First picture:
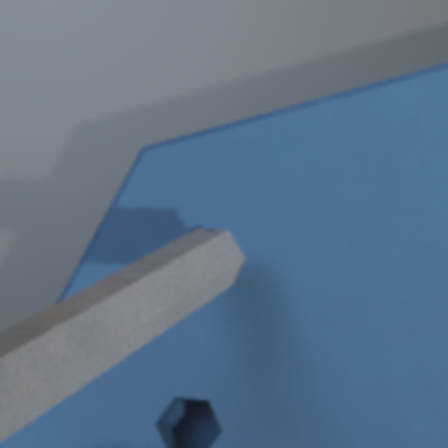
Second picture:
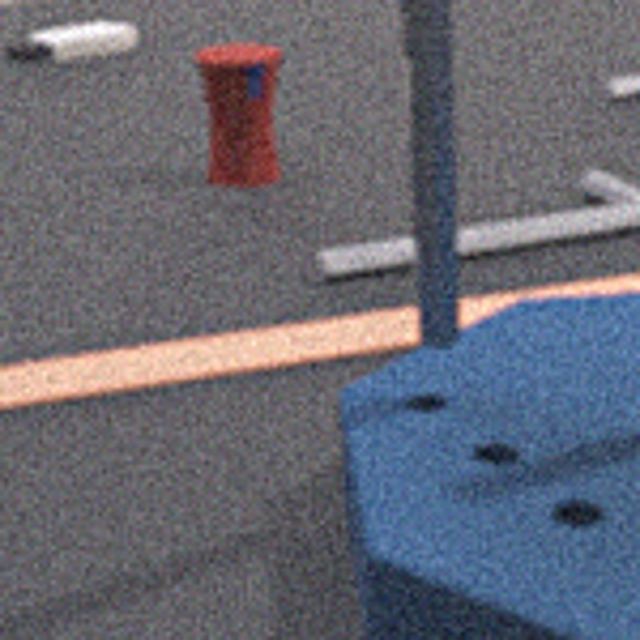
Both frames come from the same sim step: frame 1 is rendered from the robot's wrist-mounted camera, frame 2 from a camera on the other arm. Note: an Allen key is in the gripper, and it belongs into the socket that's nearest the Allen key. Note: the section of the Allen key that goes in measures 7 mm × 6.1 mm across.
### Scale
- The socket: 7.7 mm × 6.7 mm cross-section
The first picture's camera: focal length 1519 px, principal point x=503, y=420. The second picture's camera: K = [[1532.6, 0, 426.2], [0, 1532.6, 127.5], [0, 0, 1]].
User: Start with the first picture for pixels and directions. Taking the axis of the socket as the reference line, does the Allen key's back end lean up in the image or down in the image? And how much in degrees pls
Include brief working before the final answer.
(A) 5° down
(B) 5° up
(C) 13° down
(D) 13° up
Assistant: Tip at x=215, y=256
30 mm back along its center line: x=105, y=322
If it were straight, that would be at x=169, y=243
The difference has a component of 79.1 px down in the image
At about 11.41 px/mm, that's 79.1 / 11.41 = 6.9 mm
Its back end leans asin(6.9 / 30) = 13° that way, so its tip points up in the image
So: C
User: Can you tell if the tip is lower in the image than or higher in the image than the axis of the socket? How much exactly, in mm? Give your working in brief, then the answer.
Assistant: Tip at x=215, y=256, socket at x=206, y=257
Gap along the axis ≈ 9.8 mm
Pushed straight in, it lands at x=226, y=260
Its miss has a component of 2.2 px down in the image
Scale that way ≈ 8.85 px/mm
Offset = 2.2 / 8.85 = 0.2 mm
So: Lower, 0.2 mm
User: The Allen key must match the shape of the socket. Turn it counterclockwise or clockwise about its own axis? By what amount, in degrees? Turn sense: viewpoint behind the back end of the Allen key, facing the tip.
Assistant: Clockwise, 6°
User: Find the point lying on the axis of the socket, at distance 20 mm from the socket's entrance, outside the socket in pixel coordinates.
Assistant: x=179, y=250
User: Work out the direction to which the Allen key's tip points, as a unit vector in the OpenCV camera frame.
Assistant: [0.15, -0.30, 0.94]
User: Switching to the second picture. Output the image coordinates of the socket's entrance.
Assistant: x=426, y=402
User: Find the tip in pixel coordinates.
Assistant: x=438, y=337
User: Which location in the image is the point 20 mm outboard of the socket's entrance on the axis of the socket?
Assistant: x=424, y=275
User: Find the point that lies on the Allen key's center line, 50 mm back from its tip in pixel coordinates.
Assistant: x=427, y=39
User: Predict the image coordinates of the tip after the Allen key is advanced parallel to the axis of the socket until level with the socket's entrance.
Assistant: x=439, y=399
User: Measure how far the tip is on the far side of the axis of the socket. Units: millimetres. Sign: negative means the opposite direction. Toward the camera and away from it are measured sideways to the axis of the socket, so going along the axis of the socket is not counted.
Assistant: 1.1
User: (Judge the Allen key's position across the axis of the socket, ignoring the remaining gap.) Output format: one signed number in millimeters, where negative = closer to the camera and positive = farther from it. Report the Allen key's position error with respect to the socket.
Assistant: 1.1
